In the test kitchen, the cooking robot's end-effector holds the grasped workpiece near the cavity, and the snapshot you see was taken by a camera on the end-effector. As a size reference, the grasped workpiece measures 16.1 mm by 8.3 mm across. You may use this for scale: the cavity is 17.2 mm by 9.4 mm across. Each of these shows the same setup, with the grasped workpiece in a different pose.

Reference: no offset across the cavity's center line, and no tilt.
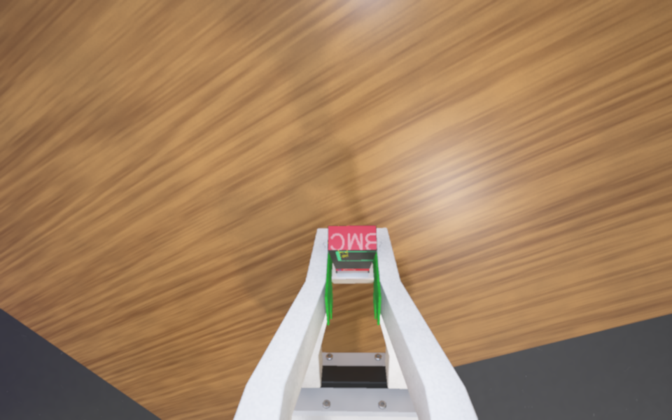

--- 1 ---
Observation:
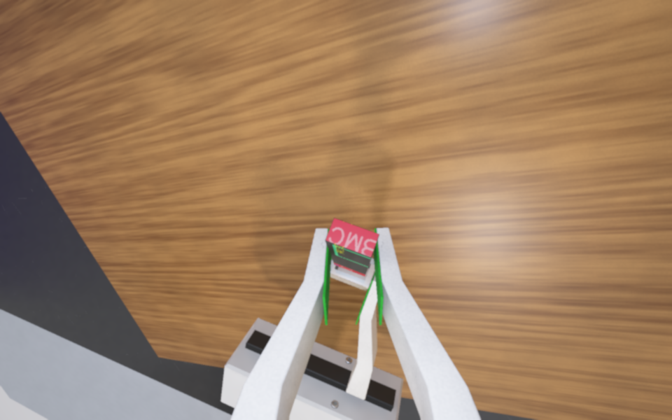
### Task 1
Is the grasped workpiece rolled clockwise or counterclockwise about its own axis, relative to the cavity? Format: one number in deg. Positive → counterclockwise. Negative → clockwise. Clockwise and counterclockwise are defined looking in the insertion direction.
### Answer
0.0

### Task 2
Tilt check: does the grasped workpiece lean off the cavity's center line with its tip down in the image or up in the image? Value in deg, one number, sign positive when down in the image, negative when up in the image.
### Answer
0.2

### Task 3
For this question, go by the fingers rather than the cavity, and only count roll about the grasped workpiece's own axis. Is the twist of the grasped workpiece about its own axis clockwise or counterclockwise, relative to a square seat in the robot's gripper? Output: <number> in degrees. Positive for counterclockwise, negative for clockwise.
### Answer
-21.1
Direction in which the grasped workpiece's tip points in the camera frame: [0.05, 0.28, 0.96]

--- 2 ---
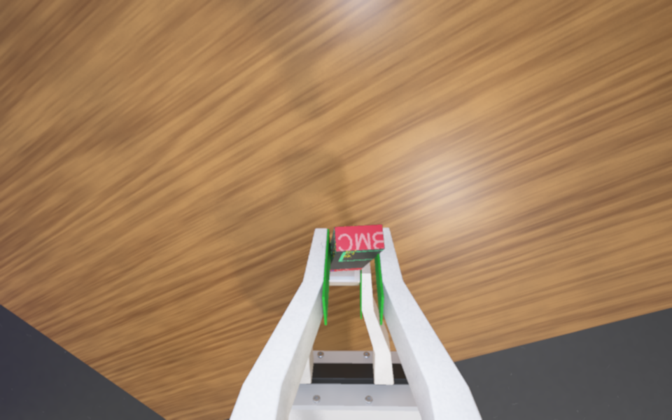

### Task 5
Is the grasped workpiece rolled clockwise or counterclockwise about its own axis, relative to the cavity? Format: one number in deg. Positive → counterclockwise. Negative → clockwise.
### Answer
4.0

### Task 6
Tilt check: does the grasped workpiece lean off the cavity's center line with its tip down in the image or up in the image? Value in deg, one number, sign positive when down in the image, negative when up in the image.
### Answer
0.0

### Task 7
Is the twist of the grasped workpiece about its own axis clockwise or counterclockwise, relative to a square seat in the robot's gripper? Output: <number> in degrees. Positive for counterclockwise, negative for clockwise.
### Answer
4.0
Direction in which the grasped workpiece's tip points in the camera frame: [-0.06, 0.28, 0.96]

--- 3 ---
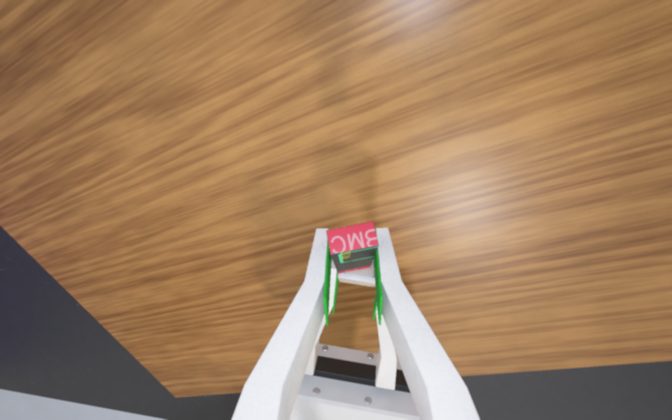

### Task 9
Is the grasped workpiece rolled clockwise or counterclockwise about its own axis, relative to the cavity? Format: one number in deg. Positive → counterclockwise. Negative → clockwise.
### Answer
19.4

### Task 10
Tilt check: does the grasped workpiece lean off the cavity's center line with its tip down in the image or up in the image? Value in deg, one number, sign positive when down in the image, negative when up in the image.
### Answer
0.5

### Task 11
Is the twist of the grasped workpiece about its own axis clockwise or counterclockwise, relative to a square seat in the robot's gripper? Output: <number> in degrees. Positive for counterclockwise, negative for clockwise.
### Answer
10.6
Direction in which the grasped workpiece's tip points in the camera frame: [0.05, 0.28, 0.96]

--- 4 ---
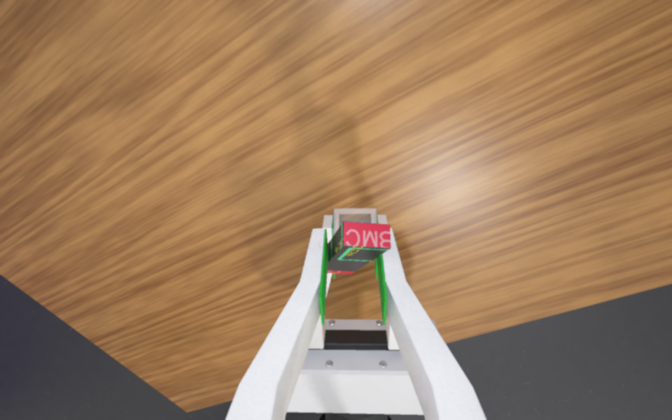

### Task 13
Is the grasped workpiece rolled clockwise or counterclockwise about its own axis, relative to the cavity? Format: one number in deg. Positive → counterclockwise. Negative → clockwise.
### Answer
-0.6

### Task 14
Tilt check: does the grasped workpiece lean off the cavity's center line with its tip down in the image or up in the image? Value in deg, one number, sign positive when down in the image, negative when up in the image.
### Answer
2.3

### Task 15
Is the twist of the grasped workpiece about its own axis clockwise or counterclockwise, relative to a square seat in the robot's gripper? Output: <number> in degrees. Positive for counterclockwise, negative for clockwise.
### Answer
-0.6
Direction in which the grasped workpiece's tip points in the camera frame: [-0.18, 0.31, 0.93]
